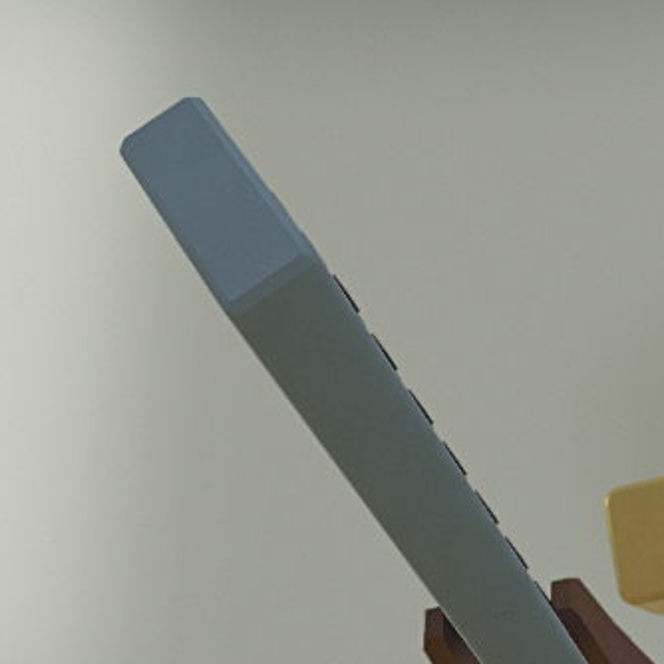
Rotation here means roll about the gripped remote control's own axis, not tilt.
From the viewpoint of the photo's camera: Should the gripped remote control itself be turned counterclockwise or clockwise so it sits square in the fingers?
Clockwise
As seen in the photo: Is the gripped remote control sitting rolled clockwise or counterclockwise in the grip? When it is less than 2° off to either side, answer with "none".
Counterclockwise
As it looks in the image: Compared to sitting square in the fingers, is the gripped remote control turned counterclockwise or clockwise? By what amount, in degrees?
29° counterclockwise
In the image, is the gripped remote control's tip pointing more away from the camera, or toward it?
Toward
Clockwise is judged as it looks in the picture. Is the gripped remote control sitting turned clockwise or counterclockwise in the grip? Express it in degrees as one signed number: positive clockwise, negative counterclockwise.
-29
